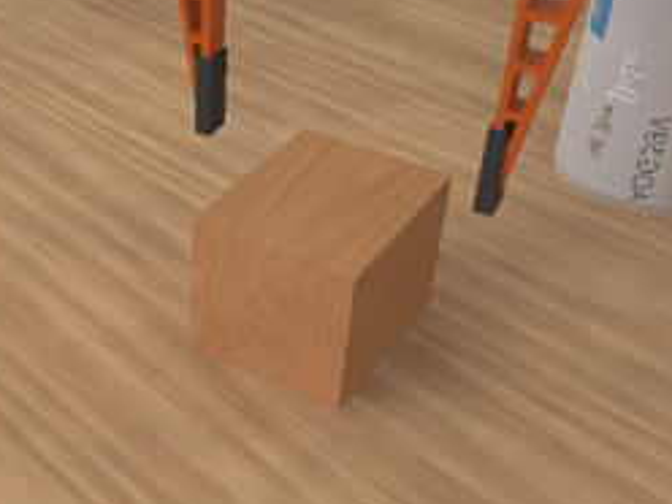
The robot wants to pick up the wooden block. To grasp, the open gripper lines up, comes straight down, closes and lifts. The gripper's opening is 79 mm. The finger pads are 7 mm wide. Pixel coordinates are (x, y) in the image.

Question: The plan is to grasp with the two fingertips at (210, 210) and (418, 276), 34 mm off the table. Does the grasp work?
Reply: Yes.
